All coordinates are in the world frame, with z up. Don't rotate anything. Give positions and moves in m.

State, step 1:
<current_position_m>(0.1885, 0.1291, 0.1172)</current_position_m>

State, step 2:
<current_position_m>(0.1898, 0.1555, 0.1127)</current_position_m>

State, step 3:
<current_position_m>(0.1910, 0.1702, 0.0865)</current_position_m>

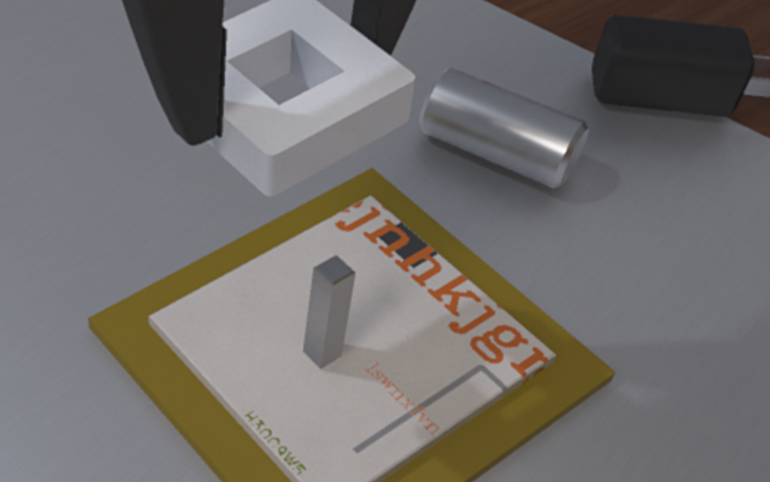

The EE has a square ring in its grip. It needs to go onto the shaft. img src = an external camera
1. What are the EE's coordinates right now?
(0.1910, 0.1702, 0.0865)
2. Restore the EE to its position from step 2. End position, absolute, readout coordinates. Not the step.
(0.1898, 0.1555, 0.1127)
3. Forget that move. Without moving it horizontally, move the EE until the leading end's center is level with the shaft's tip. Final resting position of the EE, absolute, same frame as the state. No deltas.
(0.1910, 0.1702, 0.0422)
